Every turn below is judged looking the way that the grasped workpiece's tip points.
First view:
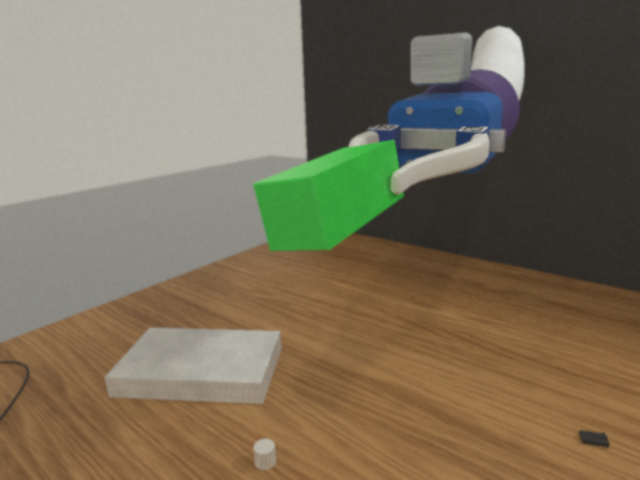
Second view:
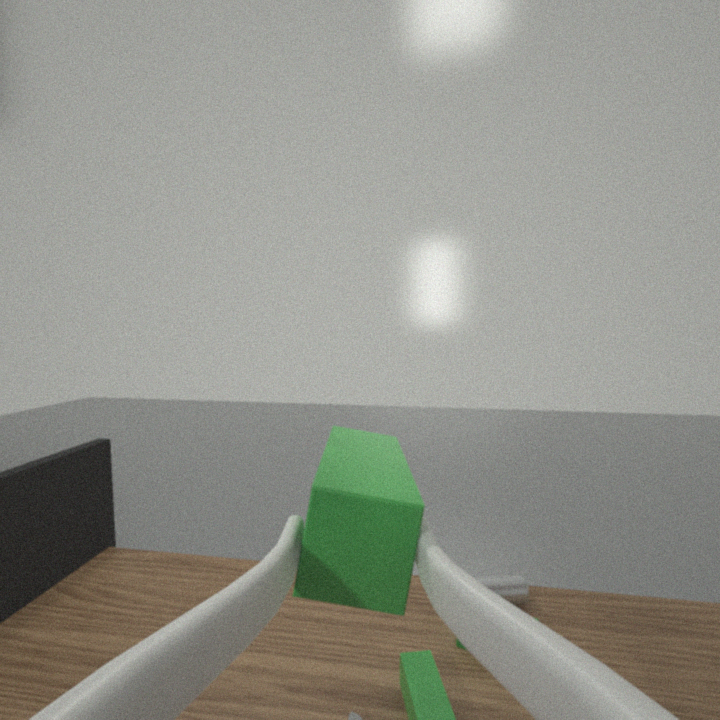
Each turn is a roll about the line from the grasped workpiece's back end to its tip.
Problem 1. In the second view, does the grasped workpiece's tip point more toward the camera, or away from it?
Away
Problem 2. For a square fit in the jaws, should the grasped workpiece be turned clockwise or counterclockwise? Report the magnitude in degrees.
Counterclockwise, 10°
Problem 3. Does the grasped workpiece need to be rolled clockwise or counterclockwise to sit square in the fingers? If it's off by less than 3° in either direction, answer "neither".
Counterclockwise
